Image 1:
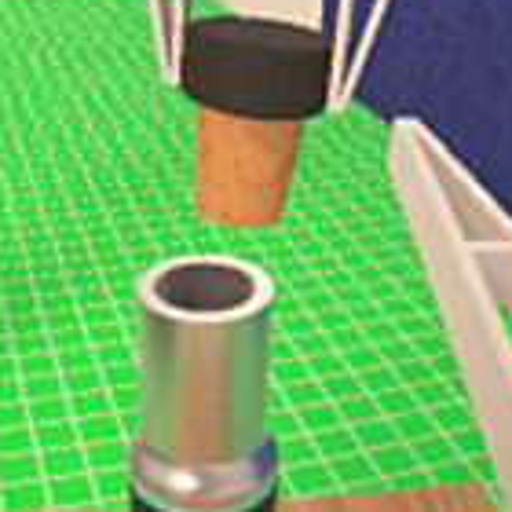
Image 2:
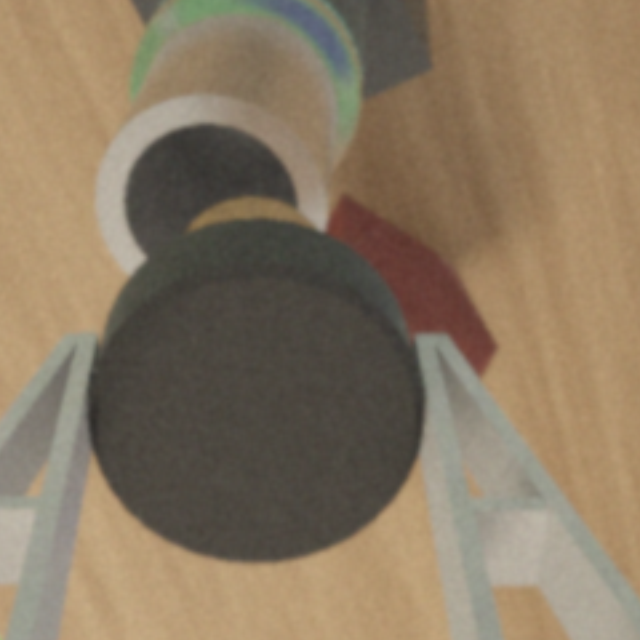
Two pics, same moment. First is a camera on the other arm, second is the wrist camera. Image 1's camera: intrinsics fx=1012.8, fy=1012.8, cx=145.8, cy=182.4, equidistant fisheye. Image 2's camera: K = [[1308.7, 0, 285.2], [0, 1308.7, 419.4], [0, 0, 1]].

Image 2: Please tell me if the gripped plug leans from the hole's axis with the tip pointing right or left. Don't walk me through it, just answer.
Left

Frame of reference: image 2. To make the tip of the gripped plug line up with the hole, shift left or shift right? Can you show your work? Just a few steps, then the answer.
Tip at (253, 275), hole at (210, 208)
Gap along the axis ≈ 18.7 mm
Pushed straight in, it lands at (266, 210)
Its miss has a component of 54.3 px right
Scale that way ≈ 8.15 px/mm
Offset = 54.3 / 8.15 = 6.7 mm
Answer: Left

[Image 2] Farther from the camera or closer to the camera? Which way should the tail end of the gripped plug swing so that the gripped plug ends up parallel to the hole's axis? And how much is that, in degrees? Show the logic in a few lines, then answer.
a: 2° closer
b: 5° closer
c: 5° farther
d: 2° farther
If it were straight, the gripped plug would be seen about 26° from end-on
It's seen about 21° from end-on
Its tail end leans 26 - 21 = 5° closer to the camera, so its tip points farther from the camera
Answer: c
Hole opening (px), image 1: (205, 286)
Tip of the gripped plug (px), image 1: (238, 209)
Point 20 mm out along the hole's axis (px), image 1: (205, 200)
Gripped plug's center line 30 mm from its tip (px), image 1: (258, 65)
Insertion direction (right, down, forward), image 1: [0.02, 0.92, 0.40]
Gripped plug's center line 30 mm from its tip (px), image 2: (256, 393)
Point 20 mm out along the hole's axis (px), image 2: (189, 278)
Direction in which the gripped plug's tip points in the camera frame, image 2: [-0.03, -0.45, 0.89]
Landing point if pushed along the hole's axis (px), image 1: (237, 290)
